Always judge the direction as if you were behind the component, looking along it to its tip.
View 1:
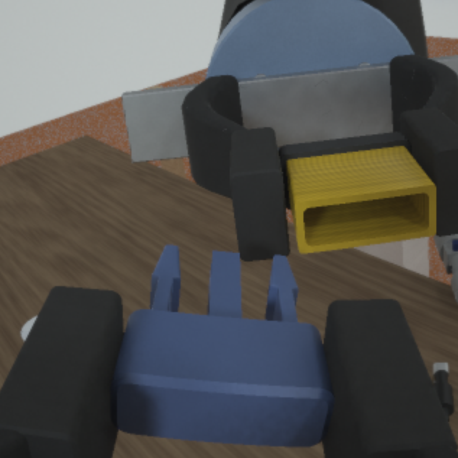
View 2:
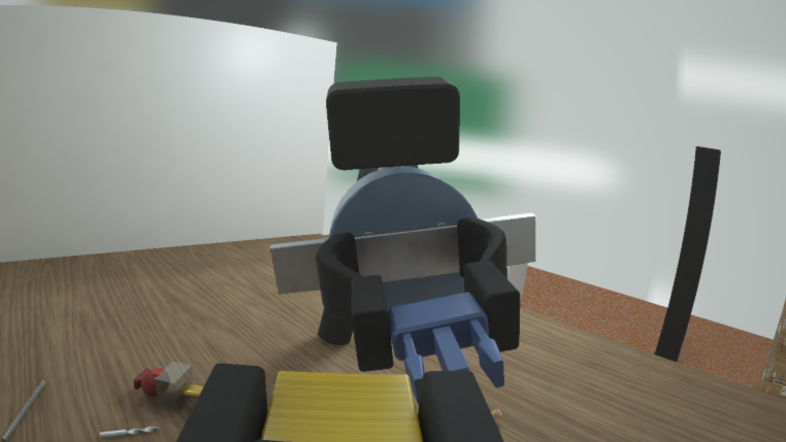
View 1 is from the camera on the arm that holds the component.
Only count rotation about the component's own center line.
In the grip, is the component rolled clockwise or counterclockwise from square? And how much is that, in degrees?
4° clockwise
